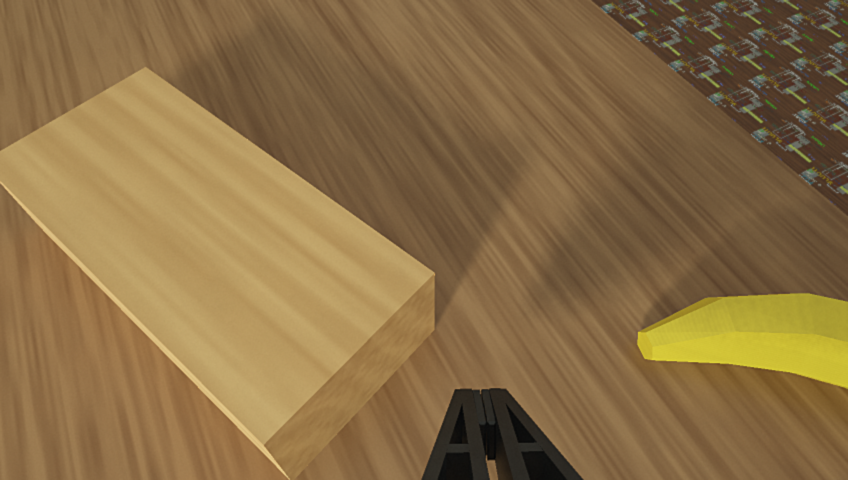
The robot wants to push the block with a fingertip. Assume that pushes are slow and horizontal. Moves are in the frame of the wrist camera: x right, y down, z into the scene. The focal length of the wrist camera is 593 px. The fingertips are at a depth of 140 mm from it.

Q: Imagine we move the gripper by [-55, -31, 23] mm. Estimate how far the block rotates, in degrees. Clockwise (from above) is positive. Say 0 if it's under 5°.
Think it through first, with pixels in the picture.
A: The push goes from [480, 406] to [271, 271].
In the picture, it goes mostly left.
The center of mass is at [208, 246]. Projected to the push's height, it's at [199, 228].
The push's line passes through the center of mass.
Pushing left, through the center of mass, slides it with almost no turn.
Answer: 0

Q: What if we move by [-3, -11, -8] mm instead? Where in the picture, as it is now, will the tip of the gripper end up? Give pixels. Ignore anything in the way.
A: [469, 369]

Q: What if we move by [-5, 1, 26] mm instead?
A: [453, 383]
